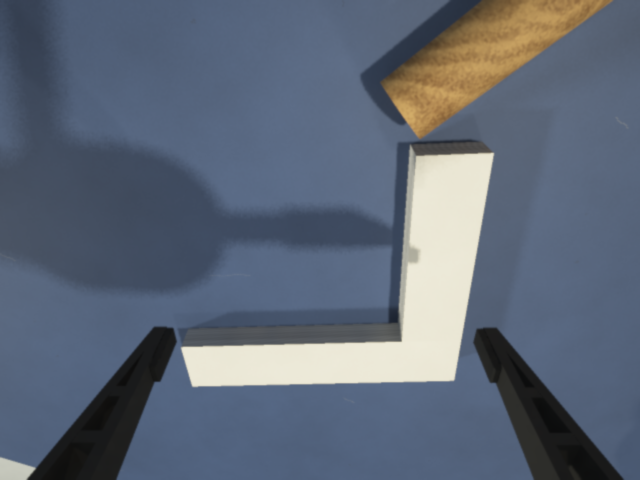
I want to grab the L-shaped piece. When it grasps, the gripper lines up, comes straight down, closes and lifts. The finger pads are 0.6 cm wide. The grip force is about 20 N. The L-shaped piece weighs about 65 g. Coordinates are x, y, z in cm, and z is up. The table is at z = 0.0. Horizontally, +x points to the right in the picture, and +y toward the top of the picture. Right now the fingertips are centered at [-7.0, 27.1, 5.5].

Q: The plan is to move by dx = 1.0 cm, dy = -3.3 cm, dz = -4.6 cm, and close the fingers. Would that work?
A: No
